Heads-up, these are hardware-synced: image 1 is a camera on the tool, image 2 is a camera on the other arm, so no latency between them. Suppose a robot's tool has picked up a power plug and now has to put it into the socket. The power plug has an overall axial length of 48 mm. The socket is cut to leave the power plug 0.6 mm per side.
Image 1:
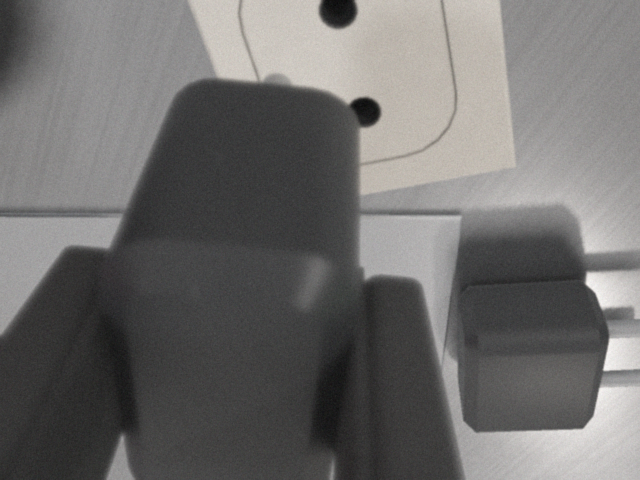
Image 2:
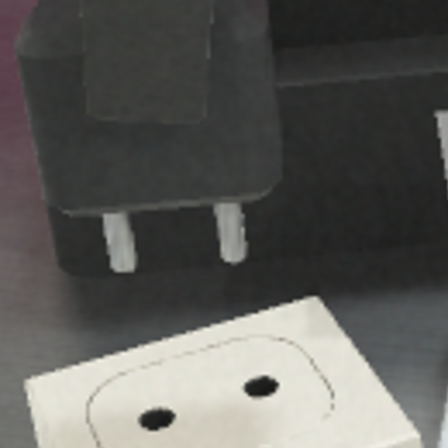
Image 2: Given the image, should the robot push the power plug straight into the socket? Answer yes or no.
No. Twist the power plug 20° anticlockwise, as seen from its tail end. Shift the power plug 1.5 mm to the right and 11.0 mm toward the viewer. Then guide it straight in.
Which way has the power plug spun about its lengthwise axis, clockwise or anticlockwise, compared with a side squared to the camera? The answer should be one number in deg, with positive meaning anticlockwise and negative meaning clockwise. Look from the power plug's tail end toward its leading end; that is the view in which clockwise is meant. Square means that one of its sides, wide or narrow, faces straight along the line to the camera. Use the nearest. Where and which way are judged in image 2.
-7
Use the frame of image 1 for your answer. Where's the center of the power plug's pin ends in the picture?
(274, 144)
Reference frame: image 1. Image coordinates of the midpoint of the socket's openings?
(351, 64)
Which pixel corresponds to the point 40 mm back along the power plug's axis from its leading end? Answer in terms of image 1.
(236, 356)
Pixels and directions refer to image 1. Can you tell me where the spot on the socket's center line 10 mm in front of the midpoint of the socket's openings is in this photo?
(350, 92)
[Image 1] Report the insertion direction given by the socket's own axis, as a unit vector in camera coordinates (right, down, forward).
[0.05, -0.64, 0.76]
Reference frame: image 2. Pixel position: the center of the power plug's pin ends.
(179, 262)
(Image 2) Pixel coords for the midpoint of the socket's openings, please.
(209, 402)
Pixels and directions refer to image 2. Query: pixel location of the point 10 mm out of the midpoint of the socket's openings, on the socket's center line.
(202, 355)
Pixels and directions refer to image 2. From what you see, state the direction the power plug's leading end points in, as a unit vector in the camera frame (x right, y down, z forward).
[0.04, 0.87, 0.49]
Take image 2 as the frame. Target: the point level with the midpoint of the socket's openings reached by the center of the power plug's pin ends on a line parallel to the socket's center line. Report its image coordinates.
(195, 368)
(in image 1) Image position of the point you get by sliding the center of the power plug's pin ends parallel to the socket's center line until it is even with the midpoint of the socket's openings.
(287, 73)
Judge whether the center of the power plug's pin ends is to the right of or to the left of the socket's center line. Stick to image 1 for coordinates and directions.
left
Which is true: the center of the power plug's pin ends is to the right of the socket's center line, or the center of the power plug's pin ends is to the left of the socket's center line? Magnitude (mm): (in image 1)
left, 10.7 mm
